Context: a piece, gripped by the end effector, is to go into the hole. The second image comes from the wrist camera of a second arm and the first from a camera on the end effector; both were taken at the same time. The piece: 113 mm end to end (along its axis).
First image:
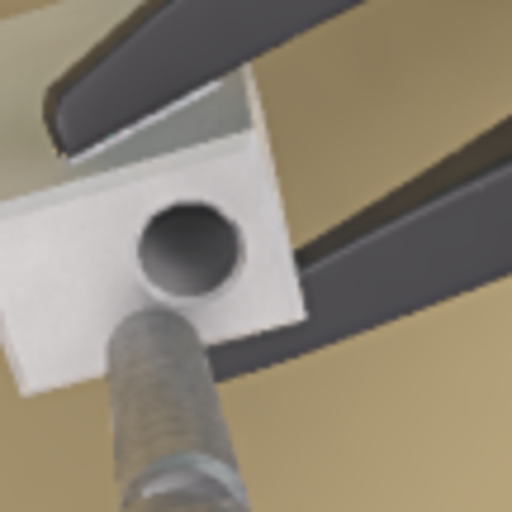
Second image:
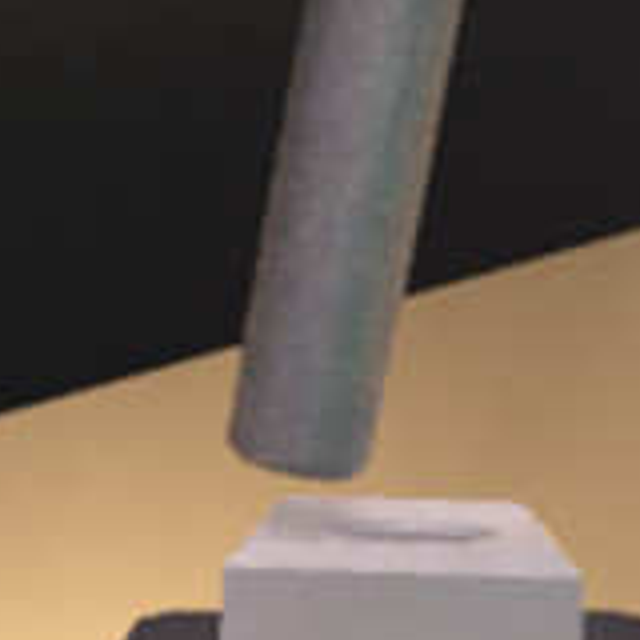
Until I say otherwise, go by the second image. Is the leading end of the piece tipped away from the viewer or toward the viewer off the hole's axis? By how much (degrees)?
Away, 5.3 deg
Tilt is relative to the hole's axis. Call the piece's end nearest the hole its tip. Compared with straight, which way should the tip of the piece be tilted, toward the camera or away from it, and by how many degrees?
Toward the camera, 5.3°
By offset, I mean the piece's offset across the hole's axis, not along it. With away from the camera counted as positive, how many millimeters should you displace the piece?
-6.7 mm
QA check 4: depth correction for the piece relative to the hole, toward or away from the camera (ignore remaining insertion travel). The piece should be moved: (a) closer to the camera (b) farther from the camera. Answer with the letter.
a
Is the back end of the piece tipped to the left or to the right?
right
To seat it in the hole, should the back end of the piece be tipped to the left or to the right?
left
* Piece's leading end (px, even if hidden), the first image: (154, 353)
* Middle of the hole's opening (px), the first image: (188, 253)
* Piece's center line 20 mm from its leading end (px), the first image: (164, 408)
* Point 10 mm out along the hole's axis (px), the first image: (191, 291)
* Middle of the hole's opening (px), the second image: (410, 530)
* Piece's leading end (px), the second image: (294, 466)
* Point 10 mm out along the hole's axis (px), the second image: (414, 387)
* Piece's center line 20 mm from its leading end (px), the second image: (345, 199)
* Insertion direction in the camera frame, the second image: [-0.03, 1.00, 0.06]
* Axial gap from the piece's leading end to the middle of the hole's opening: 0.37 cm
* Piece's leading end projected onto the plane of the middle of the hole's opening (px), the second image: (293, 516)
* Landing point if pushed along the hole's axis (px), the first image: (154, 339)
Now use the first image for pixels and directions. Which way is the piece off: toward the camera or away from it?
Away from the camera, 9.9 mm.
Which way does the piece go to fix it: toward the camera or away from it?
Toward the camera, 9.9 mm.
